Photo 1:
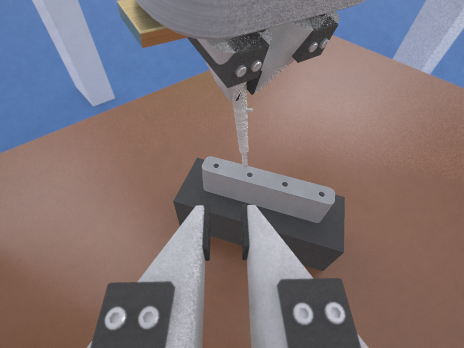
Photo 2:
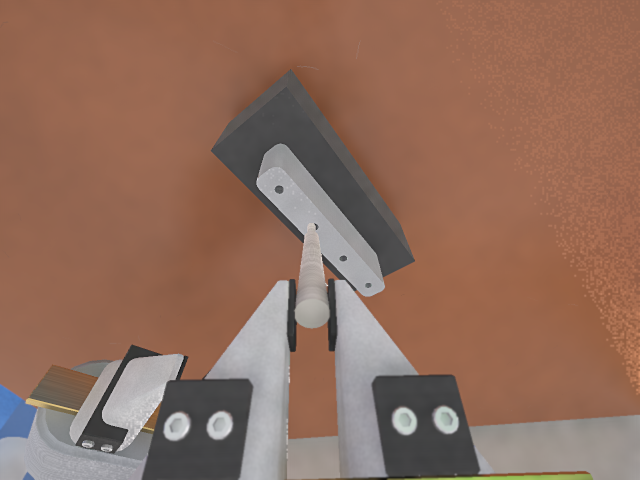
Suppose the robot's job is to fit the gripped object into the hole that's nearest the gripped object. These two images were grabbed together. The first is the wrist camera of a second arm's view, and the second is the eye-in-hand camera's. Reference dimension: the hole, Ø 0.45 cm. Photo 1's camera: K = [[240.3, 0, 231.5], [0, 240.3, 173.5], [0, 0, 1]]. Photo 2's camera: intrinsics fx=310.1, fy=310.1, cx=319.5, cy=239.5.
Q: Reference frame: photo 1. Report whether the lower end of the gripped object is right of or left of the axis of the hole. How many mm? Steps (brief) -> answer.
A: Tip at (245, 166), hole at (249, 174)
Gap along the axis ≈ 6.3 mm
Pushed straight in, it lands at (244, 171)
Its miss has a component of 5.7 px left
Scale that way ≈ 1.26 px/mm
Offset = 5.7 / 1.26 = 4.5 mm
=> Left, 4.5 mm
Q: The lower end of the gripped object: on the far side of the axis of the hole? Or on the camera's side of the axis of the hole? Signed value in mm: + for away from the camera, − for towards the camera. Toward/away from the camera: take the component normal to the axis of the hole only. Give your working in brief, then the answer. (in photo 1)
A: Photo 1: tip at (245, 166), hole at (249, 174)
Photo 2: tip at (311, 226), hole at (314, 227)
Let g be the gap along the axis, d the offset away from photo 1's camera, and s the offset to the right in photo 1
s ≈ -4.5 mm
In photo 1 it looks 5.9 mm out along the axis: 0.63 g + 0.78 d + 0.01 s = 5.9
In photo 2 it looks -0.4 mm out along the axis: 0.58 g - 0.57 d + 0.58 s = -0.4
Solving: g = 6.3 mm, d = 2.5 mm
=> +2.5
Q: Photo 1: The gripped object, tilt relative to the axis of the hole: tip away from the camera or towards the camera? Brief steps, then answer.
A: If it were straight, the gripped object would be seen about 41° from end-on
It's seen about 52° from end-on
Its back end leans 52 - 41 = 11° away from the camera, so its tip points towards the camera
=> Towards
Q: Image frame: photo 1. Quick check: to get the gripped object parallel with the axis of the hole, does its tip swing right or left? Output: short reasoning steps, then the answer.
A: Tip at (245, 166)
50 mm back along its center line: (240, 105)
If it were straight, that would be at (252, 113)
The difference has a component of 14.1 px left
At about 1.58 px/mm, that's 14.1 / 1.58 = 8.9 mm
Its back end leans asin(8.9 / 50) = 10° that way, so its tip points right
=> Left
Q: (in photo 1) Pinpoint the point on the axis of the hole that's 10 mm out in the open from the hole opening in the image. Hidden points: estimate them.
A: (251, 166)
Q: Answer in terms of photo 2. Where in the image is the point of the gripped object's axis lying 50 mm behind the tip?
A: (311, 276)
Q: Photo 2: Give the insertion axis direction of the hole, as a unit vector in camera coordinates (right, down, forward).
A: [-0.03, -0.62, 0.79]
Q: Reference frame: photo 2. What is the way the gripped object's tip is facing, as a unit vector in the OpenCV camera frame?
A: [-0.03, -0.40, 0.92]
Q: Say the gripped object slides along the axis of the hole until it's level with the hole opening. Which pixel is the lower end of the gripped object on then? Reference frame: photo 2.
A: (311, 219)
